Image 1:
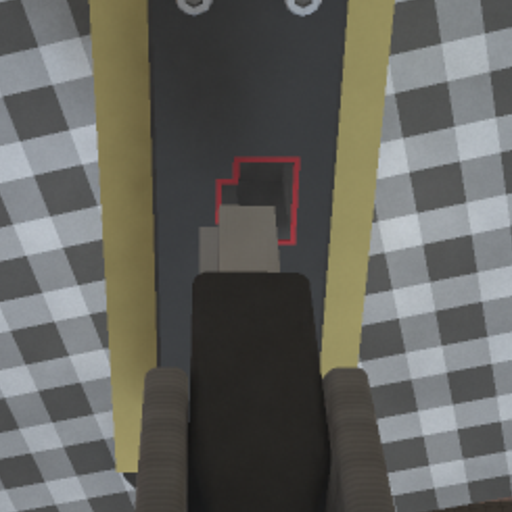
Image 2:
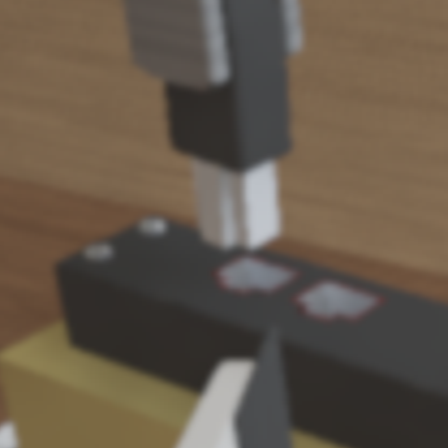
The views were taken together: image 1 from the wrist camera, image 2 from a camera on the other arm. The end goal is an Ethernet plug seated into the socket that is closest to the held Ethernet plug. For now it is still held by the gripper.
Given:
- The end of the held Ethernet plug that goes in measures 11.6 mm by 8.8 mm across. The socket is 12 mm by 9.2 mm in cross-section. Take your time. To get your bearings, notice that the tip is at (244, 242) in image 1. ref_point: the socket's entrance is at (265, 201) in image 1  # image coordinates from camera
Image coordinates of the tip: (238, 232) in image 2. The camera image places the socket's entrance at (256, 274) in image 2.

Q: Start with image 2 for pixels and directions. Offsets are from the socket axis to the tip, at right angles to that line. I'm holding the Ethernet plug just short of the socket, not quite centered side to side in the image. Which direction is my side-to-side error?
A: Leftward.
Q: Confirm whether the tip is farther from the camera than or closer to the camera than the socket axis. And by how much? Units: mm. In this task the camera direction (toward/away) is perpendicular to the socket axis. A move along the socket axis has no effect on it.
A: 2.1 mm closer
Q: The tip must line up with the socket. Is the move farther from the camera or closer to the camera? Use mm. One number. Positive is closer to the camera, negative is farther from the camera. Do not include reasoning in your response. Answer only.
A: -2.1
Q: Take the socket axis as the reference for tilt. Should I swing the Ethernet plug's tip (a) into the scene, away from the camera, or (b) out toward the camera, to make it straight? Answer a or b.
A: b
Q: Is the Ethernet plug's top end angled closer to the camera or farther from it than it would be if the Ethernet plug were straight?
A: It's angled closer to the camera.
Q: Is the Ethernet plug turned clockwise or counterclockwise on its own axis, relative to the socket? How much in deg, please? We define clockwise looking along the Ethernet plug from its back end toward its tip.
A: 0.8° clockwise
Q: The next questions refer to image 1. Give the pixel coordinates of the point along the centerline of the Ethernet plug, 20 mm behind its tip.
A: (250, 360)
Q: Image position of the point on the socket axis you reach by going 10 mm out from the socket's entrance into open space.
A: (269, 245)
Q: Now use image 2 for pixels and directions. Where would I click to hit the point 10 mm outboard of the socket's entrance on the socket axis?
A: (250, 221)
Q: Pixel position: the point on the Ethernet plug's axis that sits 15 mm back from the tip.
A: (231, 150)
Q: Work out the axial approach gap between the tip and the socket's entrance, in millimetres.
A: 9.3
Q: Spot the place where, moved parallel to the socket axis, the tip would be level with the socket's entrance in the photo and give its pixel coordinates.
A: (245, 281)
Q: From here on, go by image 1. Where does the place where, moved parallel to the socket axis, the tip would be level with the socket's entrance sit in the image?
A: (242, 202)
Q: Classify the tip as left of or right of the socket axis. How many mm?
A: 3.0 mm left
